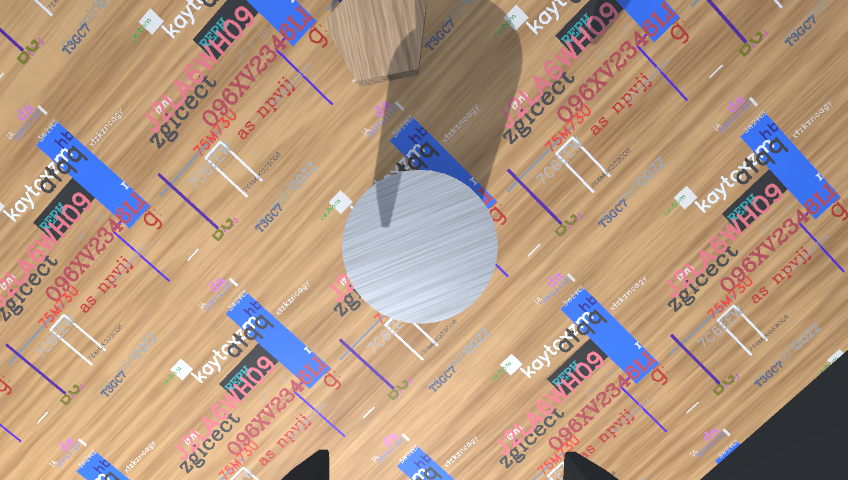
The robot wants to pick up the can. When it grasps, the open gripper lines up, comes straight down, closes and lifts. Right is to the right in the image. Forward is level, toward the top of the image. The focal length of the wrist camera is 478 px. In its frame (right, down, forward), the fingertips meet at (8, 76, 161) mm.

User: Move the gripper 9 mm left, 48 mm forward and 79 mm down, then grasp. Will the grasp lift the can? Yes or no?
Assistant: Yes

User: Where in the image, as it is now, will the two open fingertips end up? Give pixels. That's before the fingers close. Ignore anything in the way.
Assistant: (338, 275) and (500, 277)

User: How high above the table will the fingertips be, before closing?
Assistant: 106 mm

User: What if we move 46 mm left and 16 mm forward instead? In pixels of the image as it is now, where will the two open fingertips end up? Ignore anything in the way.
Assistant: (188, 420) and (427, 422)

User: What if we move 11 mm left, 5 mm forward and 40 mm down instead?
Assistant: (321, 396) and (510, 398)
